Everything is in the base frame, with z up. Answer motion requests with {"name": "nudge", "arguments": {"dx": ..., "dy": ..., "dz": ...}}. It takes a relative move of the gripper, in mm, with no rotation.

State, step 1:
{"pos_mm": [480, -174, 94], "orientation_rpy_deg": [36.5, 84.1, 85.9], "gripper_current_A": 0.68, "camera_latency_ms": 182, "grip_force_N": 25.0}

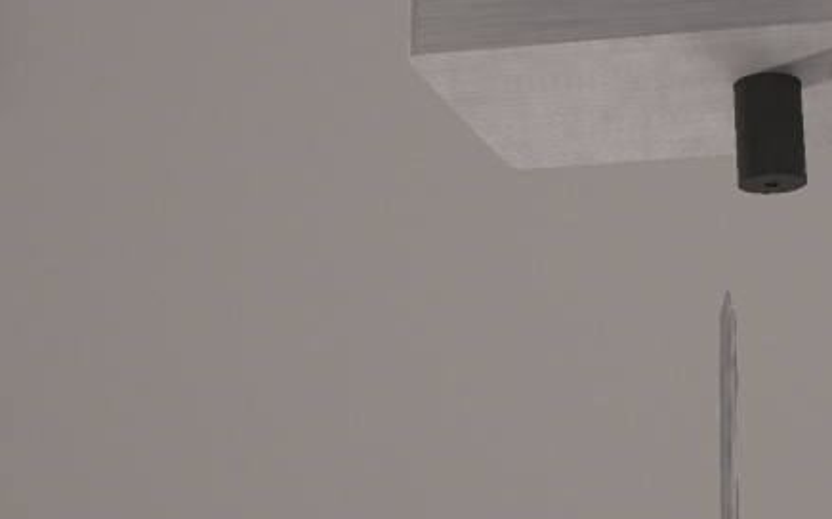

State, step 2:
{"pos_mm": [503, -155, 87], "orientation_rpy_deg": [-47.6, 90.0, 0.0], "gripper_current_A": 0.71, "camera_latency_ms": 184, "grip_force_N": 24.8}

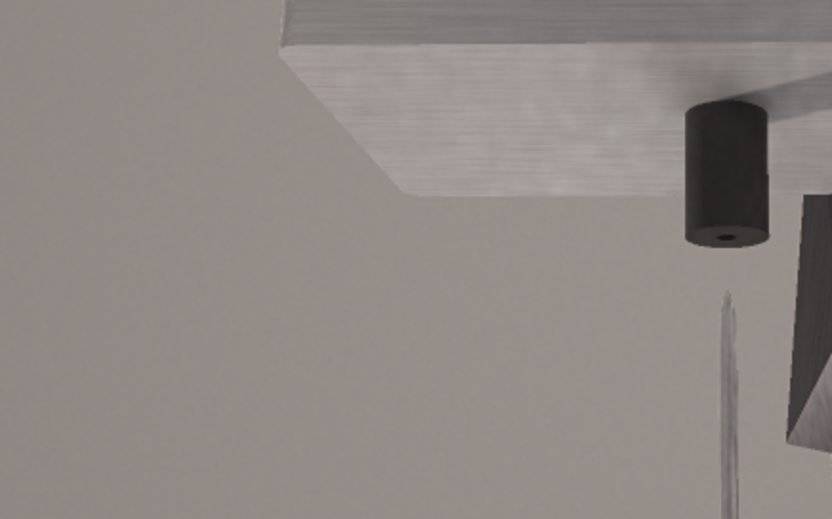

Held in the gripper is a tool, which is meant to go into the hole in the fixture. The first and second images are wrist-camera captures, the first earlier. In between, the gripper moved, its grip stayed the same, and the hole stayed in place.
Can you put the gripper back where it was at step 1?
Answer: {"name": "nudge", "arguments": {"dx": -23, "dy": -19, "dz": 7}}
